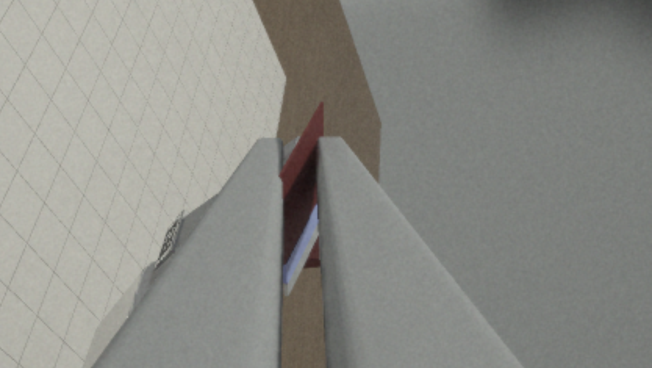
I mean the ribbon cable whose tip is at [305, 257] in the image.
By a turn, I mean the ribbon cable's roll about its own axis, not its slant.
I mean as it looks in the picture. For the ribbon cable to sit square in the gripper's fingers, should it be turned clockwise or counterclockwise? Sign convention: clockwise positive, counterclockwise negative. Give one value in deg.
-23.3
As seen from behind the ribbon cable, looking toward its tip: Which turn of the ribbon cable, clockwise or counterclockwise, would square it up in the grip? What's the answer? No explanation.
Counterclockwise
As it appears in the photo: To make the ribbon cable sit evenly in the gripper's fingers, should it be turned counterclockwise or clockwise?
Counterclockwise
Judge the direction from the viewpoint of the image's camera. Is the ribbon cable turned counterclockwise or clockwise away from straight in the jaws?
Clockwise
